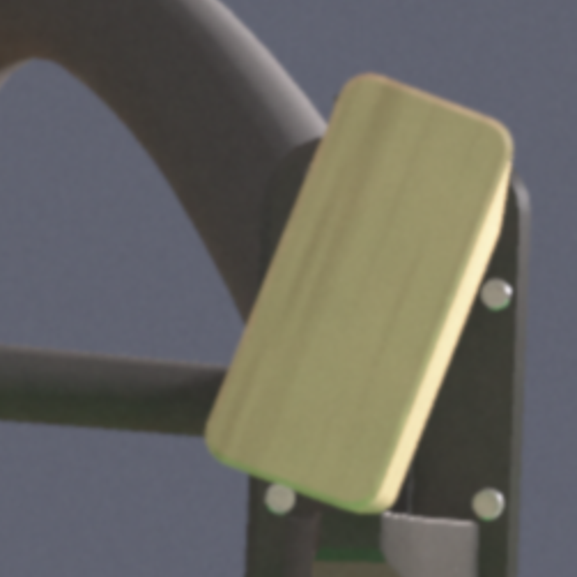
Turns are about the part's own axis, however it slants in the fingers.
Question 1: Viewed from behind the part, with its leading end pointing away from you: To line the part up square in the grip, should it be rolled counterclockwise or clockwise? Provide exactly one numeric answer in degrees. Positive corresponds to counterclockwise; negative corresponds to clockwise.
-18.9
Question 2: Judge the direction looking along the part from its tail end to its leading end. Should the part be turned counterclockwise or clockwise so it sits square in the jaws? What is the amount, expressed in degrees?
clockwise, 18.9°
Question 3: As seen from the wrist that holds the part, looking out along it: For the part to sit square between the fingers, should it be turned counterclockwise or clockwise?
clockwise
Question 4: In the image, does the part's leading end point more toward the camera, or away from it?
toward
